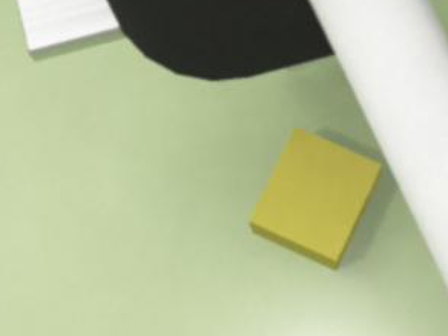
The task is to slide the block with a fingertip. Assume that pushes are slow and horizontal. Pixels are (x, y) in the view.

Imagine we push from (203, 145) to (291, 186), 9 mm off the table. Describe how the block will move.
It slides along with almost no turn.
